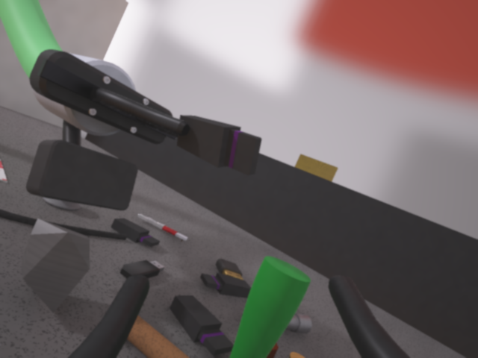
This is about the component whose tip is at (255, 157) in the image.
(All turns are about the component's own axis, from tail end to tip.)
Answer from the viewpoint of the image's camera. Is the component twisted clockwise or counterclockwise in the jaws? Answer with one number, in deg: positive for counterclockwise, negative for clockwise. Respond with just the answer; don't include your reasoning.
+22
